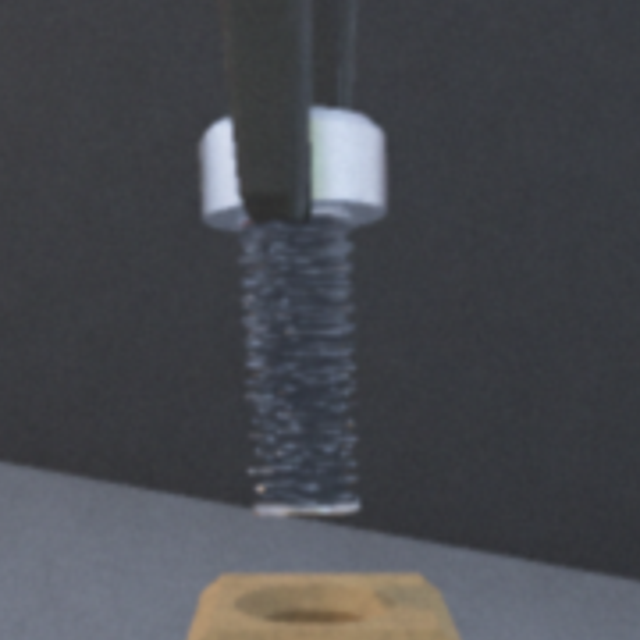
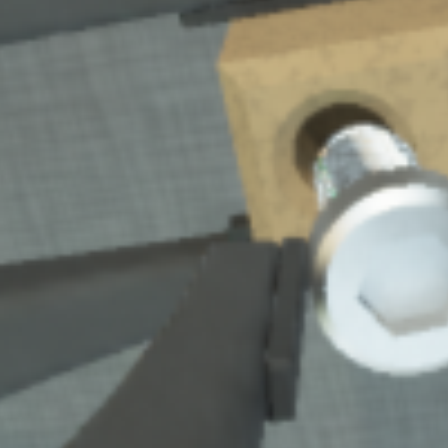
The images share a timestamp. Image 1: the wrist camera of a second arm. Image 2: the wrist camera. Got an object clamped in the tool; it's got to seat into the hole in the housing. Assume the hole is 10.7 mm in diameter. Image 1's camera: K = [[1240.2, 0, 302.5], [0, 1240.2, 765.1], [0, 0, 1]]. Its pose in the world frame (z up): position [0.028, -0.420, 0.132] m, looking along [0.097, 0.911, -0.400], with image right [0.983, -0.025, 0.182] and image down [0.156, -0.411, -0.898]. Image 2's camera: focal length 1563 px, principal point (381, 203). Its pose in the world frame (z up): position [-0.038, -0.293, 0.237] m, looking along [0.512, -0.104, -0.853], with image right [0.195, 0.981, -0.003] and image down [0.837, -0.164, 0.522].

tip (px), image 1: (305, 512)
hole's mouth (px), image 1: (314, 602)
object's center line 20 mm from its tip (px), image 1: (296, 274)
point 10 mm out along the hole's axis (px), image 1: (315, 490)
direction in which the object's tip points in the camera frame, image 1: [0.04, 0.97, 0.25]
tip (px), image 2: (365, 173)
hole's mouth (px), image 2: (344, 159)
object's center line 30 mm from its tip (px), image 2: (410, 280)
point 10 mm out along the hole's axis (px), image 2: (343, 193)
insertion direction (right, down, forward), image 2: [-0.01, -0.35, 0.93]
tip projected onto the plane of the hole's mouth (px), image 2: (365, 147)
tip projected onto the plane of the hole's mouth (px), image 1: (305, 596)

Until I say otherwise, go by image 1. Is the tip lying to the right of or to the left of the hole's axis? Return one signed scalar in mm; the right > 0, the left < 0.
-1

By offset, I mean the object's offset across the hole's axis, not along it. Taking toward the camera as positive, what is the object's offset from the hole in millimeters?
-2 mm

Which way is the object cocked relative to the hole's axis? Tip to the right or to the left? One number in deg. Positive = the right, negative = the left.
2

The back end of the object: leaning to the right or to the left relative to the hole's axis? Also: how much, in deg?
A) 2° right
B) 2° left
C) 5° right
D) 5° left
B

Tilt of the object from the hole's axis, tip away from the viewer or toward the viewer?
toward

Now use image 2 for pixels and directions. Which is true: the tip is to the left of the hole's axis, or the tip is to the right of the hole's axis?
right

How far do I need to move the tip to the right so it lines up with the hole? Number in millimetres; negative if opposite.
-2

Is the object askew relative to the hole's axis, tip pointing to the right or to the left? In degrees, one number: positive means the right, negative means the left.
-7
